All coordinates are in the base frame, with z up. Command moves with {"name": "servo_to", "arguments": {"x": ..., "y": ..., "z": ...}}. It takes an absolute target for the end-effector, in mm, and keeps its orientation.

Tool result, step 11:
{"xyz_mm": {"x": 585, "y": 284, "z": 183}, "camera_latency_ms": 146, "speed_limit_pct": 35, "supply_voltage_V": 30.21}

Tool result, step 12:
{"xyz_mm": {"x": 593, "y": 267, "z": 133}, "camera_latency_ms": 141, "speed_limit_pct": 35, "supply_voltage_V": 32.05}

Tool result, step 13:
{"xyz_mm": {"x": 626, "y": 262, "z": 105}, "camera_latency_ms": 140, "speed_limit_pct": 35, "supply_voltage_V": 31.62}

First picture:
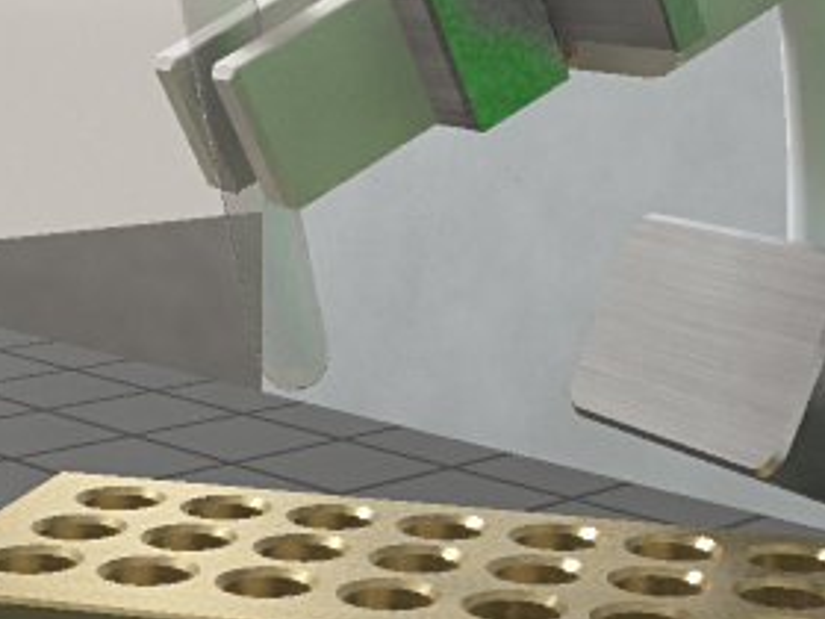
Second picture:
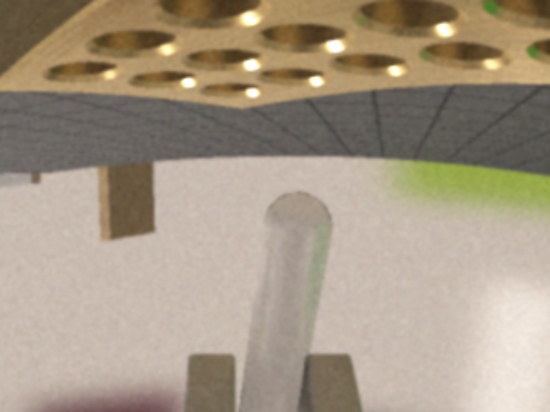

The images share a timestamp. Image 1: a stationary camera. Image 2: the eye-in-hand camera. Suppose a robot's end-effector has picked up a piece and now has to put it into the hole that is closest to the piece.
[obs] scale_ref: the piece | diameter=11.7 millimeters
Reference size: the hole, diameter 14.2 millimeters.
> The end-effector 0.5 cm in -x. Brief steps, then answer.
Now at {"x": 626, "y": 262, "z": 105}
Move by {"x": -5, "y": 0, "z": 0}
x: 626 - 5 = 621
y: 262 + 0 = 262
z: 105 + 0 = 105
So: {"name": "servo_to", "arguments": {"x": 621, "y": 262, "z": 105}}
